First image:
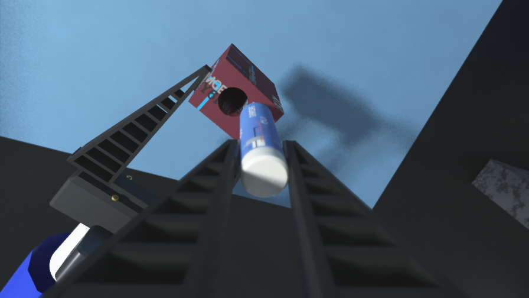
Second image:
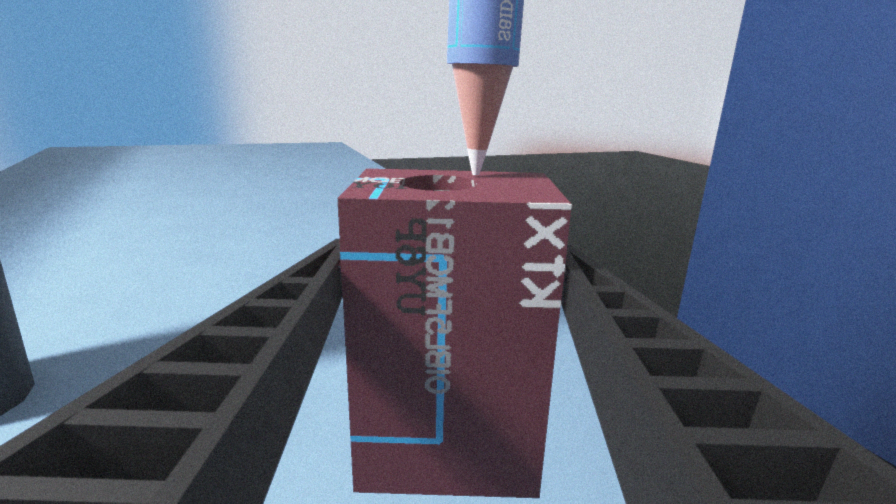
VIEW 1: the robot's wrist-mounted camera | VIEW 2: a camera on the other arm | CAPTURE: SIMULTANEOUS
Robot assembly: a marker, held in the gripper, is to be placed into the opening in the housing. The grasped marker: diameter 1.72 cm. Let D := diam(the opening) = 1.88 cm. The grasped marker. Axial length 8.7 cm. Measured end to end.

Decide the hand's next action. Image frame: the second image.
Shift the marker 9 mm left and 8 mm towards the camera. Then push it straight in.

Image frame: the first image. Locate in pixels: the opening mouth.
(233, 102)

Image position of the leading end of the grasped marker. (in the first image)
(253, 103)

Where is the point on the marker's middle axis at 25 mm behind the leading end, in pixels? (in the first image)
(255, 117)

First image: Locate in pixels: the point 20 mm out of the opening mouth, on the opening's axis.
(231, 113)

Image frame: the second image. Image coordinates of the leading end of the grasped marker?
(475, 174)

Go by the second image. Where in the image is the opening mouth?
(437, 182)

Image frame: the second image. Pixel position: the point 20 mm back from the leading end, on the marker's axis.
(480, 93)

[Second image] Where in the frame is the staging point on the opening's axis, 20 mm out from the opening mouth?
(439, 95)

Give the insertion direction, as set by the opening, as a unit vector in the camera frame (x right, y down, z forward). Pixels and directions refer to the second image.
[-0.02, 0.94, 0.34]

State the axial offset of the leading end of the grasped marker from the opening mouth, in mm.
1

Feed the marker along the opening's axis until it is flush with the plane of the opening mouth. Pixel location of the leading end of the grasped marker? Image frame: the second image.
(475, 176)

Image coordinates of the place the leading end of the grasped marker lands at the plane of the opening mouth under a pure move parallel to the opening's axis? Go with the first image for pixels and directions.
(253, 103)

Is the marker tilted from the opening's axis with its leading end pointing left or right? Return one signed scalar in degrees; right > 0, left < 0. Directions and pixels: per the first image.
-2

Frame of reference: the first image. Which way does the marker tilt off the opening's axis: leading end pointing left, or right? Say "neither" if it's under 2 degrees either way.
neither
